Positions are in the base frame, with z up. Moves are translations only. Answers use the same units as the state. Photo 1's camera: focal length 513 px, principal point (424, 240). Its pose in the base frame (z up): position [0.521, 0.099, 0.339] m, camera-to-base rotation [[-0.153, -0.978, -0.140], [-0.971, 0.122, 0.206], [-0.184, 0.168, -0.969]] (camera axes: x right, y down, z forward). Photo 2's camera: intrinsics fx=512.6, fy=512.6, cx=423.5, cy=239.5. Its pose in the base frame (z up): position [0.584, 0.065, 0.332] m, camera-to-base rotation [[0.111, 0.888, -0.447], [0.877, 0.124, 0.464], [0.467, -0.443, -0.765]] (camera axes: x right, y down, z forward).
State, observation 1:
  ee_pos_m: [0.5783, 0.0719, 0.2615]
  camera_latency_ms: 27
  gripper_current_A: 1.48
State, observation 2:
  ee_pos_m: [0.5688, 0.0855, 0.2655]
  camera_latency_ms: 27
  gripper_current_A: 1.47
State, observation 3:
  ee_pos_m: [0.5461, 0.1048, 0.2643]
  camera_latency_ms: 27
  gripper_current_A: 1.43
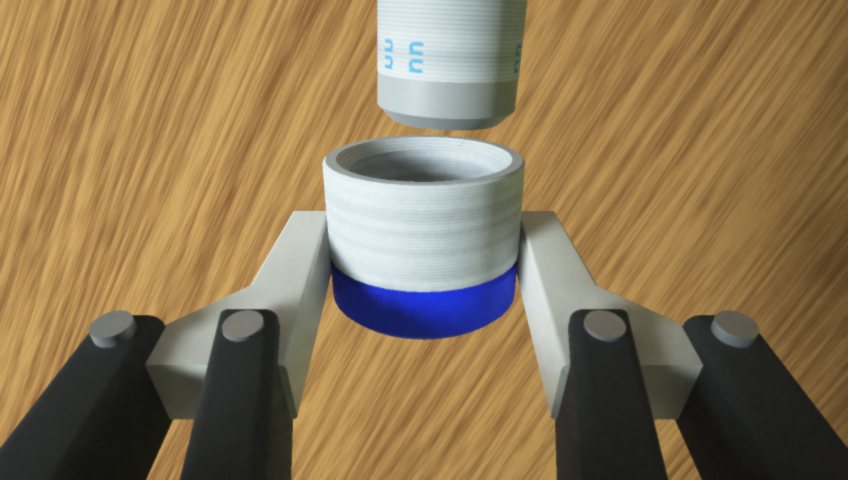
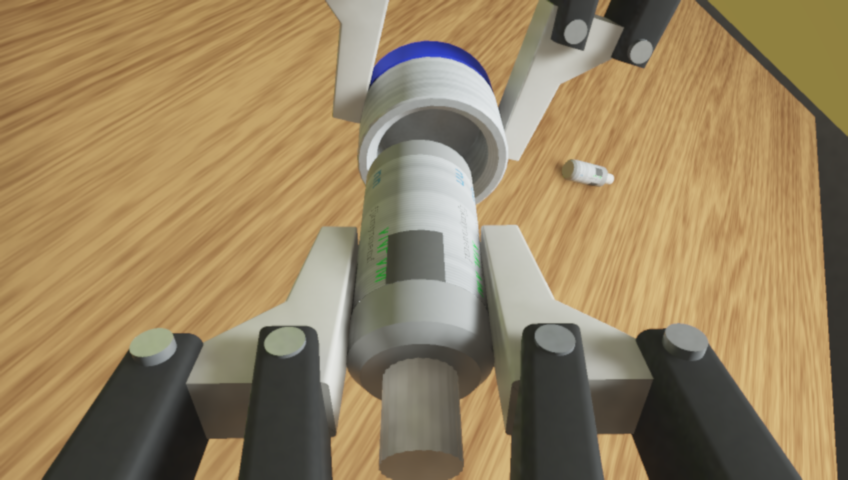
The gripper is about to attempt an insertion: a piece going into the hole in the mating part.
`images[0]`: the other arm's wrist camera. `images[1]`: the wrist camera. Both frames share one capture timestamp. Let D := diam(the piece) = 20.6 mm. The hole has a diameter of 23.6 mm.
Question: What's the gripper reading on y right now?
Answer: 0.1048 m

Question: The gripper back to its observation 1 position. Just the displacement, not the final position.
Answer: [0.0322, -0.0329, -0.0028]

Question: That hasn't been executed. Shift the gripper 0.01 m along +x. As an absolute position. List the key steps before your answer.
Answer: Now at [0.5461, 0.1048, 0.2643]
Move by [0.0100, 0.0000, 0.0000]
x: 0.5461 + 0.0100 = 0.5561
y: 0.1048 + 0.0000 = 0.1048
z: 0.2643 + 0.0000 = 0.2643
Final answer: [0.5561, 0.1048, 0.2643]

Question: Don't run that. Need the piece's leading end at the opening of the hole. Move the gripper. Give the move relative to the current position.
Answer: [-0.0050, 0.0043, -0.0008]
